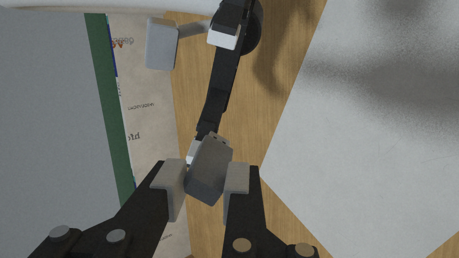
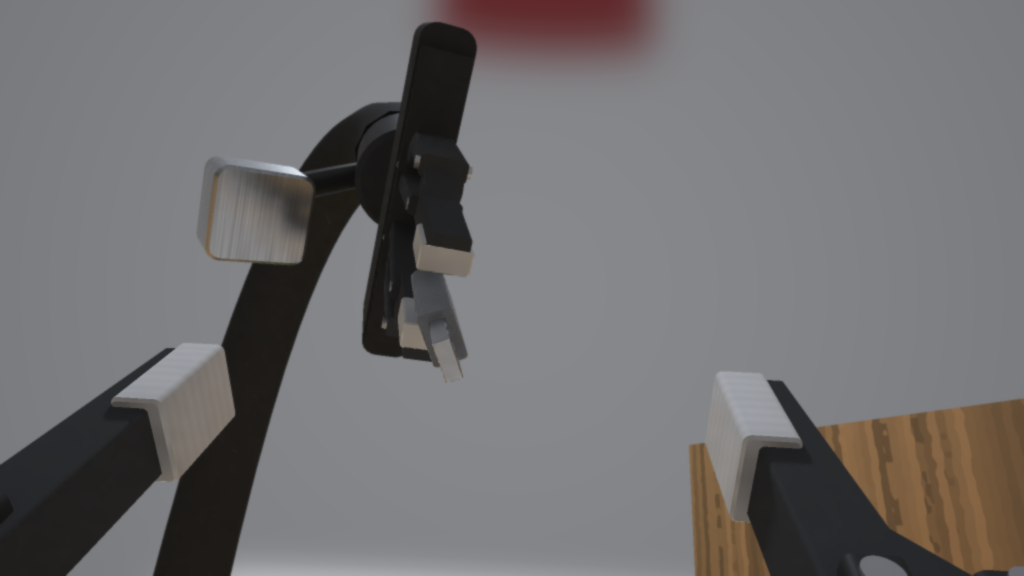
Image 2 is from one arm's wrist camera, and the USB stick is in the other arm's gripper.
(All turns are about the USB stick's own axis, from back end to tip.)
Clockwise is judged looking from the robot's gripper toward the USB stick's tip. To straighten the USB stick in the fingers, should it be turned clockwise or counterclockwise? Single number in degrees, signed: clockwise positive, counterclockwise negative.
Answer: -29
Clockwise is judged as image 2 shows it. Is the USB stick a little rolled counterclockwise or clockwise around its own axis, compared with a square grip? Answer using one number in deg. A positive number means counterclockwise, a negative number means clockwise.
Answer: 29
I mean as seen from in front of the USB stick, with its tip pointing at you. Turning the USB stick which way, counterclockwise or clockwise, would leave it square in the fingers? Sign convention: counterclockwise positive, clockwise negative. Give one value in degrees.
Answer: -29
